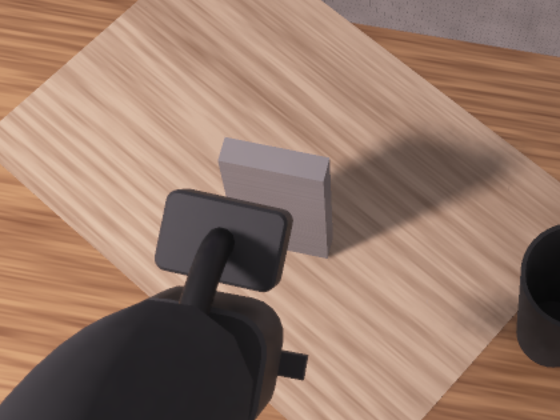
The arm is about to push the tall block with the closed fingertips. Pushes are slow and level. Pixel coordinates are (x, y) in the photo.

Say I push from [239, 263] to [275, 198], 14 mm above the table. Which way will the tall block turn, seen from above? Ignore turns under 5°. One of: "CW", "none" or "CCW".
CW
